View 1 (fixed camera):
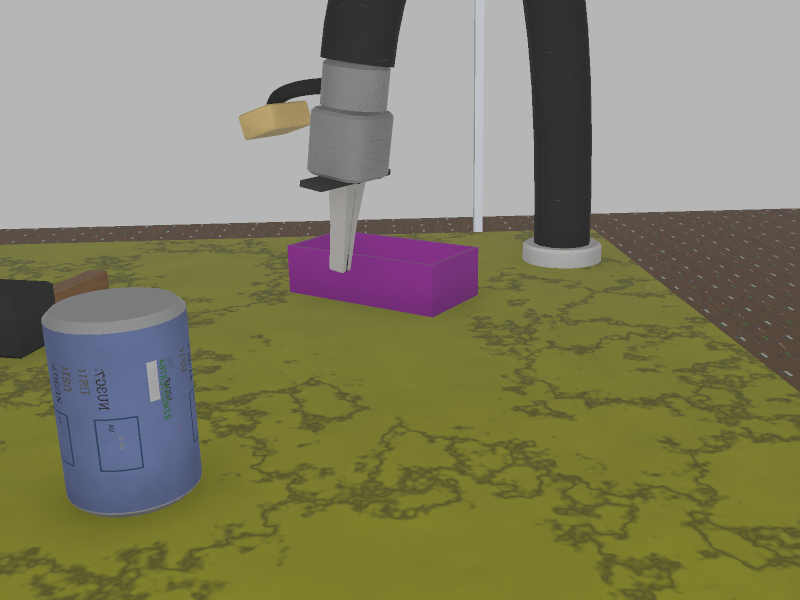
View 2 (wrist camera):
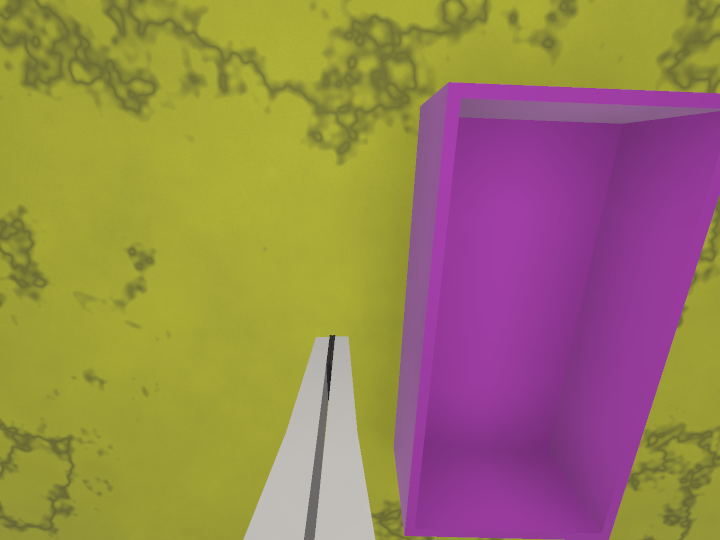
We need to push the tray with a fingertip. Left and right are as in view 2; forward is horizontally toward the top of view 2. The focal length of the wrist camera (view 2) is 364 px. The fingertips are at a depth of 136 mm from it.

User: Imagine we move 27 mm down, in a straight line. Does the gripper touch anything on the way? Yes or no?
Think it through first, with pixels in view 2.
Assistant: Path of the gripper's tip: (333, 351) to (337, 320)
Height above the table: 42 mm to 15 mm
Nothing is in the way.
Answer: No
